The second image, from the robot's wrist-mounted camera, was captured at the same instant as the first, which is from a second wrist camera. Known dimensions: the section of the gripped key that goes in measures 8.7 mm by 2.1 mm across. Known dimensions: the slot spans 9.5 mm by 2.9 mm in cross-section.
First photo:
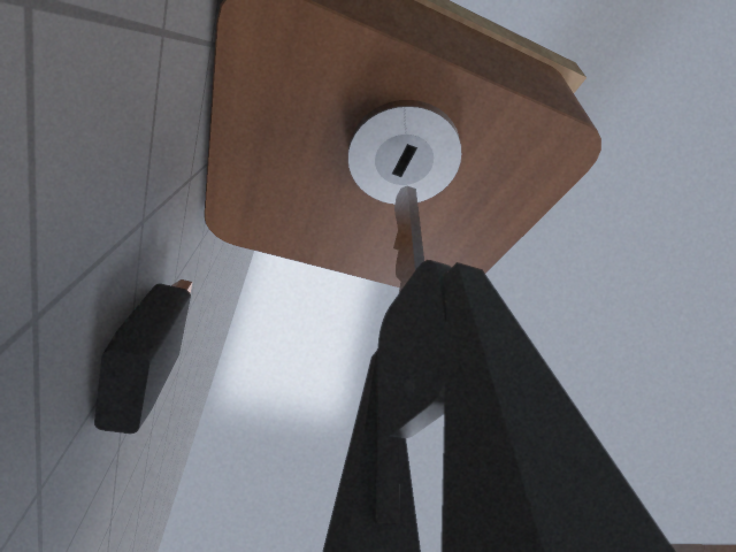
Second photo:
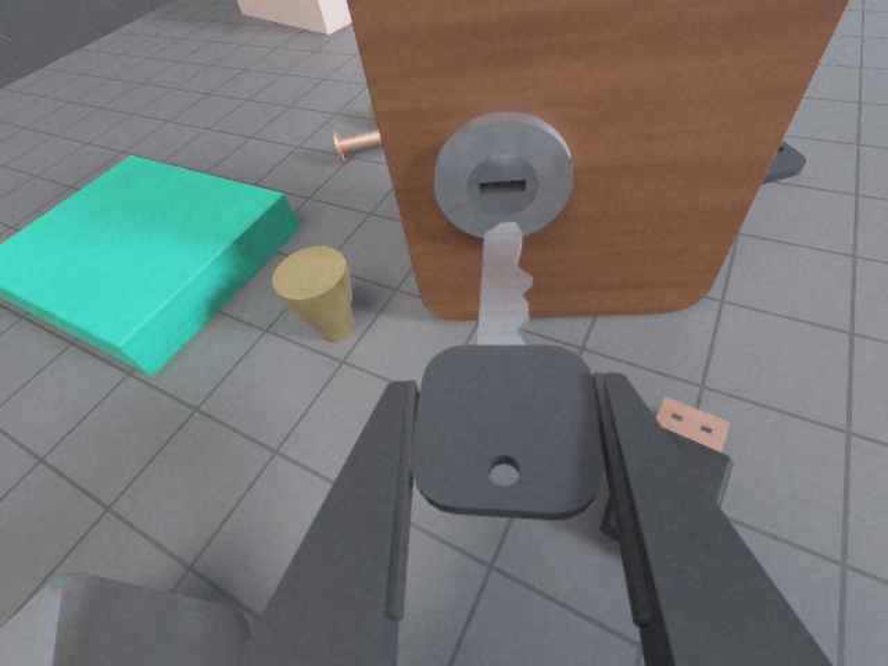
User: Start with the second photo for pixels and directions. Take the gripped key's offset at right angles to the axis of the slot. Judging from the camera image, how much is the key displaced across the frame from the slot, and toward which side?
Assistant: 0.9 mm toward the right
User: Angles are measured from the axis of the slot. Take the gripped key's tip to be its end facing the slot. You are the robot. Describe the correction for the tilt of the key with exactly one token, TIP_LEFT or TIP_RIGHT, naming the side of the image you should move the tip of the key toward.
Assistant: TIP_LEFT
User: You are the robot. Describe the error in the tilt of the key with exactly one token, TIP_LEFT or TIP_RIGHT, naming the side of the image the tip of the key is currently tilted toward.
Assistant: TIP_RIGHT
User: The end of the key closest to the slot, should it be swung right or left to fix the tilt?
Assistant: It should be swung left.
